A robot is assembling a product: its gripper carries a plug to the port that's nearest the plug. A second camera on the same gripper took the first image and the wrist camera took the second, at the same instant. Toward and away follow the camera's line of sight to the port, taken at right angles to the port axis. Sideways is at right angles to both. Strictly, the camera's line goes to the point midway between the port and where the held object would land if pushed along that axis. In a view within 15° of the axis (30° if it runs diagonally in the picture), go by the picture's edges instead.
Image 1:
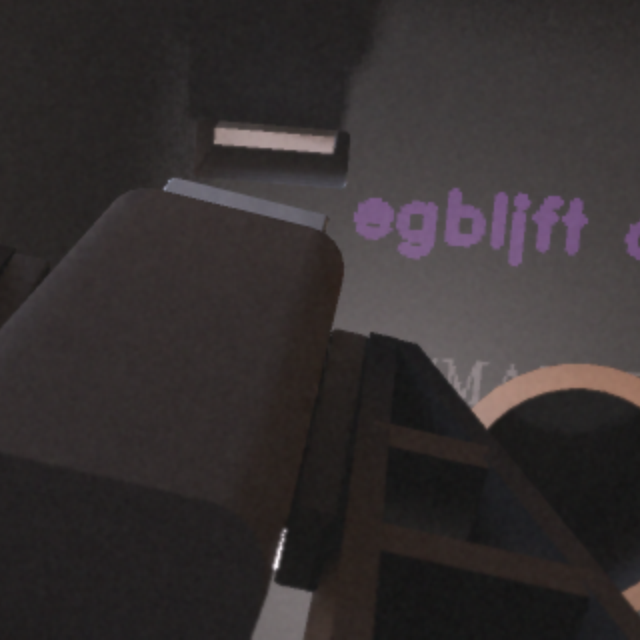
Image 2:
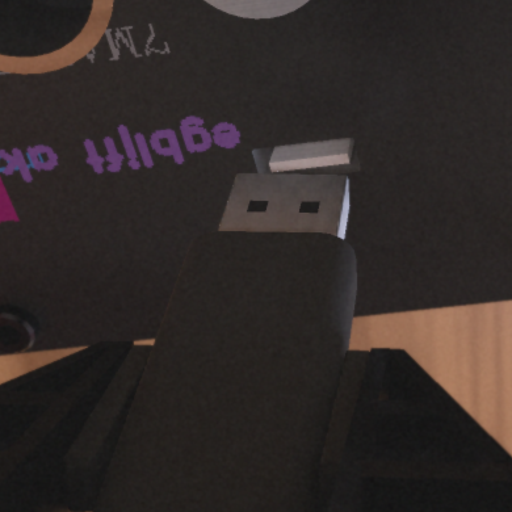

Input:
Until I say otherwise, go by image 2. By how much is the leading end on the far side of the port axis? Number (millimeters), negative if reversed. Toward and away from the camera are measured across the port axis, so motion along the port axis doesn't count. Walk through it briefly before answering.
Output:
Image 2: leading end at (293, 189), port at (306, 160)
Image 1: leading end at (243, 224), port at (272, 154)
Let g be the gap along the axis, d the offset away from image 2's camera, and s the offset to the right in image 2
s ≈ -0.5 mm
In image 2 it looks 3.4 mm out along the axis: 0.56 g + 0.83 d = 3.4
In image 1 it looks 5.5 mm out along the axis: 0.32 g - 0.94 d - 0.14 s = 5.5
Solving: g = 9.7 mm, d = -2.5 mm
Answer: -2.5
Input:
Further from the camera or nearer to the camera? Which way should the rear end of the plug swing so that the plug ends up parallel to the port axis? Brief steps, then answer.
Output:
If it were straight, the plug would be seen about 36° from end-on
It's seen about 40° from end-on
Its rear end leans 40 - 36 = 4° further from the camera, so its leading end points nearer to the camera
Answer: nearer
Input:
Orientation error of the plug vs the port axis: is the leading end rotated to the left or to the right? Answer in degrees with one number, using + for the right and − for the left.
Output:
-2
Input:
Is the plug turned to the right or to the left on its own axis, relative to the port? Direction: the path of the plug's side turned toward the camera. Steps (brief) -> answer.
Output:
Across its leading end, its midline runs from (238, 188) to (349, 190)
Matched to the port, that would run from (240, 195) to (347, 182)
So it's rolled about 10° to the right
Answer: right
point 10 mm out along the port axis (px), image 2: (292, 209)
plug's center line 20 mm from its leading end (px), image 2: (259, 327)
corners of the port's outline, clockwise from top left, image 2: (251, 149), (353, 137), (361, 171), (261, 183)
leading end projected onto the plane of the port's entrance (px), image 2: (307, 142)
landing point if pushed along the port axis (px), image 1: (261, 182)
